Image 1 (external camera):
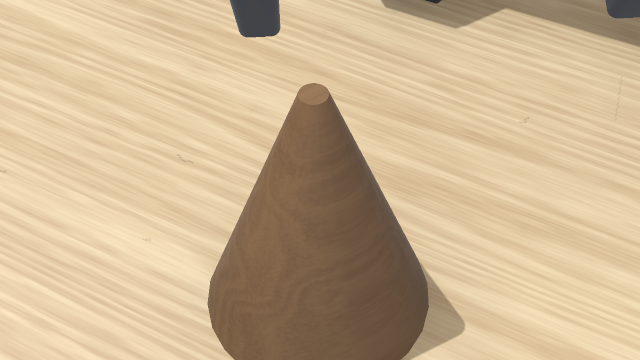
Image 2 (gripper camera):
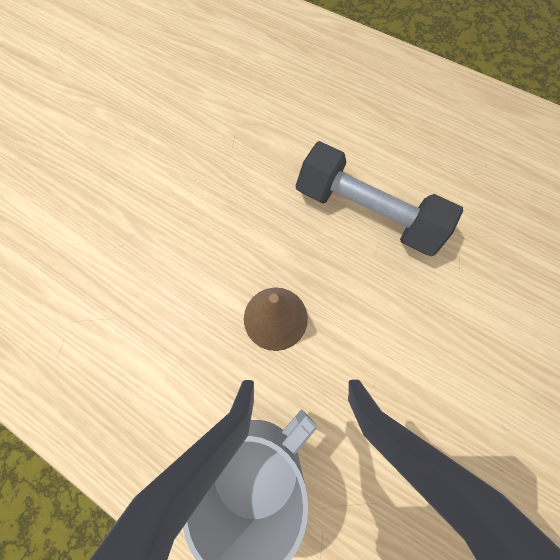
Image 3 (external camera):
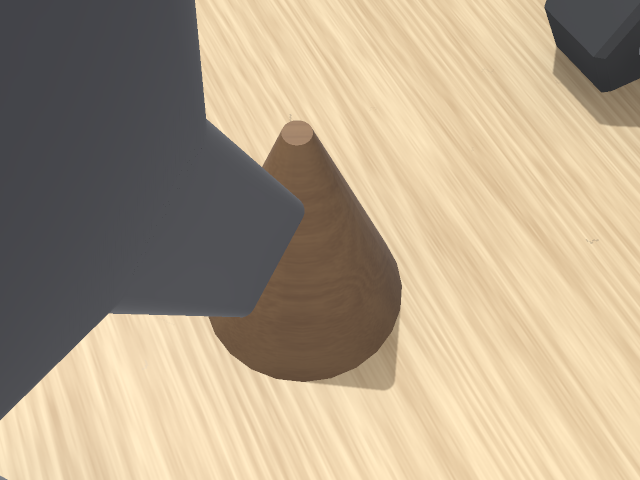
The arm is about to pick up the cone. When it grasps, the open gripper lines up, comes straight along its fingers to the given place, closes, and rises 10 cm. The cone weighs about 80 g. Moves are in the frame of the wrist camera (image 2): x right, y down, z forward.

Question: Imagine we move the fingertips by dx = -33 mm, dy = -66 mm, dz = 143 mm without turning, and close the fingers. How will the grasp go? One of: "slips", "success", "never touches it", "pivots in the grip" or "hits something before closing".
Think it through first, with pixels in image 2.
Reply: Open fingertips: (233, 269) and (281, 269)
Their height above the table: 59 mm
Way in: clear.
Between the pads: nothing. They close 11 mm to the side of it.
Answer: never touches it

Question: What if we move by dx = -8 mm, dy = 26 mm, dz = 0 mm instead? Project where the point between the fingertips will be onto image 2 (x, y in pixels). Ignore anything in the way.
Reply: (285, 442)

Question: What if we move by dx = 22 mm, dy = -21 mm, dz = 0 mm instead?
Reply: (345, 349)
